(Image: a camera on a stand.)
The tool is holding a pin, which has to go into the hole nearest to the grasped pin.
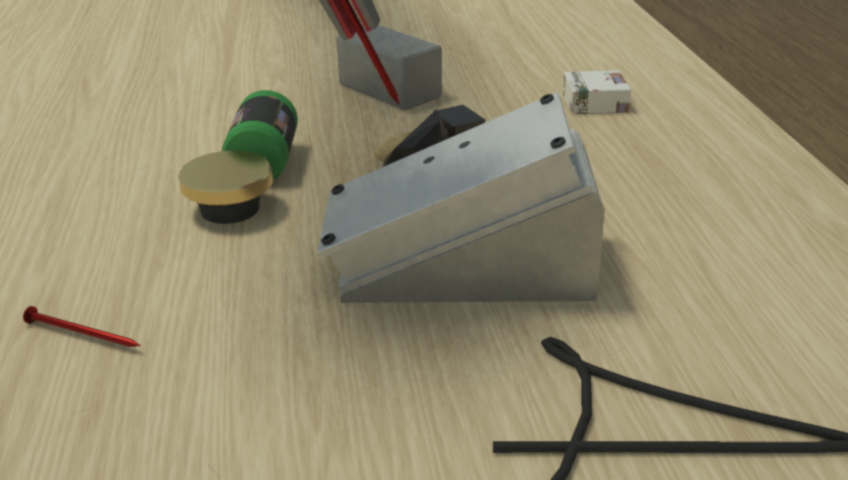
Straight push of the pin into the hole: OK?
Yes. It's lined up and straight, so slide it straight in.
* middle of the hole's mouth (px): (428, 159)
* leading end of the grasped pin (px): (399, 104)
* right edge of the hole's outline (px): (434, 156)
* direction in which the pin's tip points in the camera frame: [0.43, 0.78, 0.46]
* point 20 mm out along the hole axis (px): (409, 123)
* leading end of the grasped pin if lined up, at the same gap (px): (399, 104)
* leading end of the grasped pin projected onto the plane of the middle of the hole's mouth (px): (428, 160)
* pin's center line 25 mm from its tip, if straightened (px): (373, 55)
